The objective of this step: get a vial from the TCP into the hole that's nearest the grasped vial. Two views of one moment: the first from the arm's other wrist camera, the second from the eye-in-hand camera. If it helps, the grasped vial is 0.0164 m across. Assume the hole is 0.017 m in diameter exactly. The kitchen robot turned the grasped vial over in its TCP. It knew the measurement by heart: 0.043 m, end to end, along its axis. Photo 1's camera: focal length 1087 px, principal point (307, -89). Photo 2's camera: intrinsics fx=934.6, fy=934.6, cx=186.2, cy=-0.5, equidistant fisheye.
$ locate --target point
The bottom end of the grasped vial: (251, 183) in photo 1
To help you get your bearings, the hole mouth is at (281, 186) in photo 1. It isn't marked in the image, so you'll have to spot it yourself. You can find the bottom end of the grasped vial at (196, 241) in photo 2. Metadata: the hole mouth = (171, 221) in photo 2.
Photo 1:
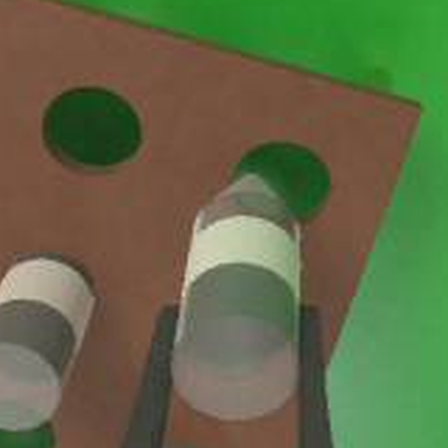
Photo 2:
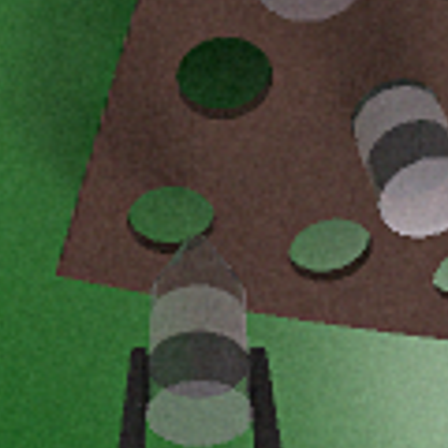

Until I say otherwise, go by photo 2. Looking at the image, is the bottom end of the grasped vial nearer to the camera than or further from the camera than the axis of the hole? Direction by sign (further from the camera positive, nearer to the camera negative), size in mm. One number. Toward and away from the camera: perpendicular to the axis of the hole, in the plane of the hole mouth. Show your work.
Photo 2: leading end at (196, 241), hole at (171, 221)
Photo 1: leading end at (251, 183), hole at (281, 186)
Let g be the gap along the axis, d the offset away from photo 2's camera, and s the offset to the right in photo 2
s ≈ 4.6 mm
In photo 2 it looks 4.1 mm out along the axis: 0.64 g + 0.77 d - 0.02 s = 4.1
In photo 1 it looks 0.2 mm out along the axis: 0.52 g - 0.84 d + 0.13 s = 0.2
Solving: g = 3.4 mm, d = 2.6 mm
Answer: 2.6
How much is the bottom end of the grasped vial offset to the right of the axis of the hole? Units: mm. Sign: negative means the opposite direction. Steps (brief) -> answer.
Leading end at (196, 241), hole at (171, 221)
Gap along the axis ≈ 3.4 mm
Pushed straight in, it lands at (196, 229)
Its miss has a component of 24.1 px to the right
Scale that way ≈ 5.2 px/mm
Offset = 24.1 / 5.2 = 4.6 mm
Answer: 4.6
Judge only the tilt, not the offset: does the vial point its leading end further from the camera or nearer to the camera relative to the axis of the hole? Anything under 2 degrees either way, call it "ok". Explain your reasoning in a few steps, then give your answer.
Leading end at (196, 241)
30 mm back along its center line: (198, 355)
If it were straight, that would be at (205, 358)
The difference has a component of 2.8 px nearer to the camera
At about 3.92 px/mm, that's 2.8 / 3.92 = 0.7 mm
Its back end leans asin(0.7 / 30) = 1° that way, so its leading end points further from the camera
Answer: ok
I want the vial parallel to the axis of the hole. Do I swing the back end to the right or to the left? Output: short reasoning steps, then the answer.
Leading end at (196, 241)
30 mm back along its center line: (198, 355)
If it were straight, that would be at (205, 358)
The difference has a component of 7.1 px to the left
At about 6.06 px/mm, that's 7.1 / 6.06 = 1.2 mm
Its back end leans asin(1.2 / 30) = 2° that way, so its leading end points to the right
Answer: right
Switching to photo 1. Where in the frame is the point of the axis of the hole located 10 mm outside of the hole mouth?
(277, 219)
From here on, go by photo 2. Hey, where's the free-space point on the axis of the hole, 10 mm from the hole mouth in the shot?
(172, 255)
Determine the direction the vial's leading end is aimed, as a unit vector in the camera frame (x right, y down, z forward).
[0.00, -0.42, 0.91]
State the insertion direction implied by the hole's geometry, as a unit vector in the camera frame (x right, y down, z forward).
[-0.04, -0.44, 0.89]
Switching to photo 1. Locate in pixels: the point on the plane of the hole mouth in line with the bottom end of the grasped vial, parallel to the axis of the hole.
(253, 173)
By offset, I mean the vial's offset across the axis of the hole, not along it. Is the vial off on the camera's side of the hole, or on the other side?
the camera's side
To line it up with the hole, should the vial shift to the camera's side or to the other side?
the other side
